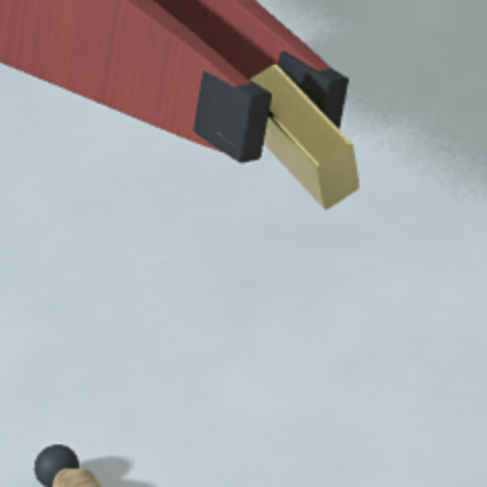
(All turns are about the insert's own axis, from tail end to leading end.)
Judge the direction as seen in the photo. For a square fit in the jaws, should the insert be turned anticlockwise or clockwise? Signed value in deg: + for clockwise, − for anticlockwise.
30
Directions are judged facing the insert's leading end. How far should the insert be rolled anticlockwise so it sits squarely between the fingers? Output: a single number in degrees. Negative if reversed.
-30
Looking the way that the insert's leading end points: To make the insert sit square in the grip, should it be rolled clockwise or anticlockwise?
anticlockwise
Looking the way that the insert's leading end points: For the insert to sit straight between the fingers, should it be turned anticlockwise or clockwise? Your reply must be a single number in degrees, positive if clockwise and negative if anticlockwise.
-30
